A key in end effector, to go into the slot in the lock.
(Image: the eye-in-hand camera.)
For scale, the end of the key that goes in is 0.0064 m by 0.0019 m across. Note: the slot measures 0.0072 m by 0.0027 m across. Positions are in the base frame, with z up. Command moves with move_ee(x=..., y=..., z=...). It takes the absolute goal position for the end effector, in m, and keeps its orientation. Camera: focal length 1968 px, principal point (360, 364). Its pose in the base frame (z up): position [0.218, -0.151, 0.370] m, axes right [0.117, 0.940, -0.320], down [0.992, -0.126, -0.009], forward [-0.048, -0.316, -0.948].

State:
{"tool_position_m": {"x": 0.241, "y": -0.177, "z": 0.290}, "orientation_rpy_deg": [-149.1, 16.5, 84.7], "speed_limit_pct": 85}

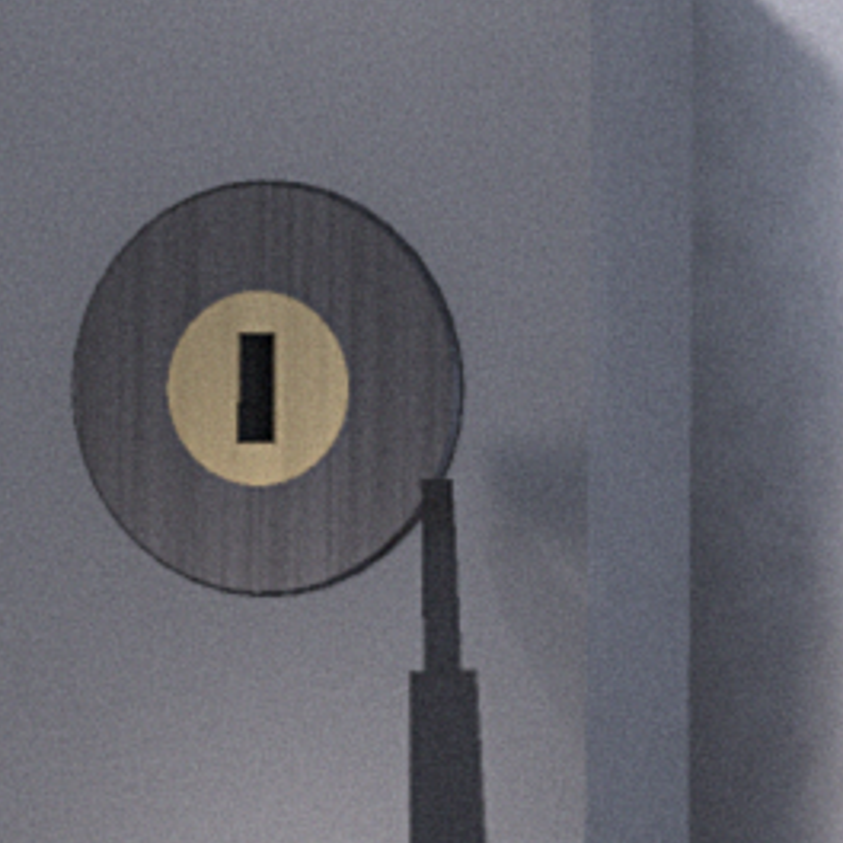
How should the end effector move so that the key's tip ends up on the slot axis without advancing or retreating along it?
move_ee(x=0.233, y=-0.190, z=0.290)
